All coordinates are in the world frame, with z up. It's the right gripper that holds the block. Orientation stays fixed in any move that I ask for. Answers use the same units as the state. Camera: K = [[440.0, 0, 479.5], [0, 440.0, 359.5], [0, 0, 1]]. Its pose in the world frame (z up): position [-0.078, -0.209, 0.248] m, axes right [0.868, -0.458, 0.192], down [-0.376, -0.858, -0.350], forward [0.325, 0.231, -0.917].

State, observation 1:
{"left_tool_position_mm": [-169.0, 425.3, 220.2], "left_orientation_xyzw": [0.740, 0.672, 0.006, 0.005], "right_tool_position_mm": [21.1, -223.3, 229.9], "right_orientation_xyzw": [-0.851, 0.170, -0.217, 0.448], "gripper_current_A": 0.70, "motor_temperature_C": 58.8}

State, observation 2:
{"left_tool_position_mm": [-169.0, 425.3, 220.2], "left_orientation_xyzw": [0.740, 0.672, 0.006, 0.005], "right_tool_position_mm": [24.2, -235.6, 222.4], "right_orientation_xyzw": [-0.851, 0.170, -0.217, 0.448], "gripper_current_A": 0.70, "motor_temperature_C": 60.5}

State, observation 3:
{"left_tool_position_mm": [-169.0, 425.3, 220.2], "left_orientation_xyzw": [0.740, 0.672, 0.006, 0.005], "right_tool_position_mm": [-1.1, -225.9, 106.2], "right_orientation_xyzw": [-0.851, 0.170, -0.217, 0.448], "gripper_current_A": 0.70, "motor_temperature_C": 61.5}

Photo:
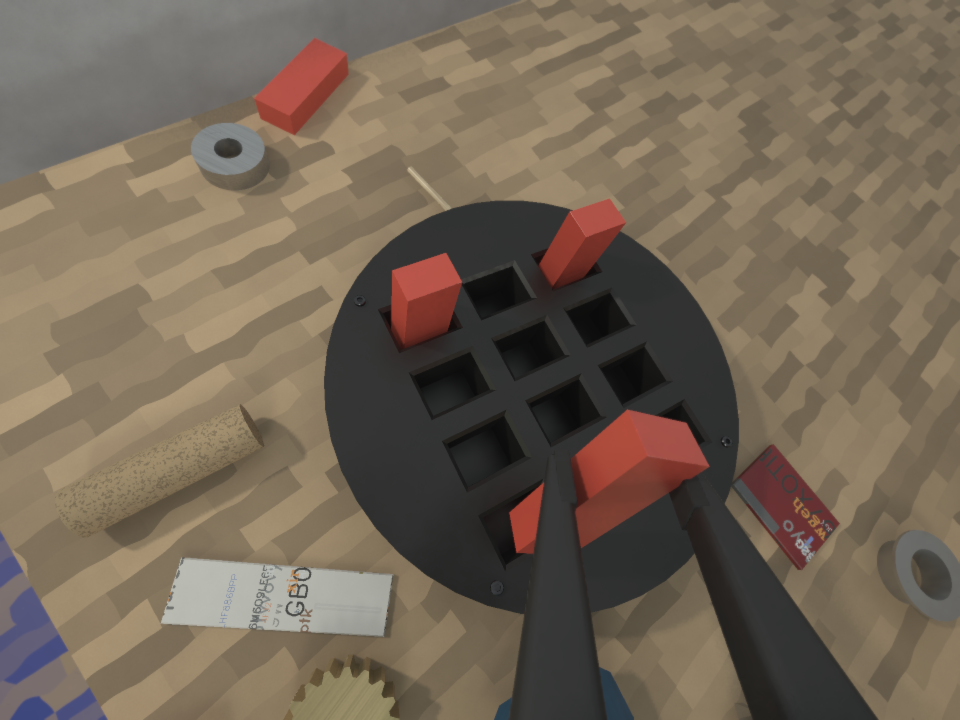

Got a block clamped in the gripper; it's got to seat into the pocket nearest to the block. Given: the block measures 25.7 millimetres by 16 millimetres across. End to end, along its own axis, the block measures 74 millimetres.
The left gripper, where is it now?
[-169.0, 425.3, 220.2]
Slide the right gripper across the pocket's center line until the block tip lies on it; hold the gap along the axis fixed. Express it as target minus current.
[2.8, 3.4, 0.0]
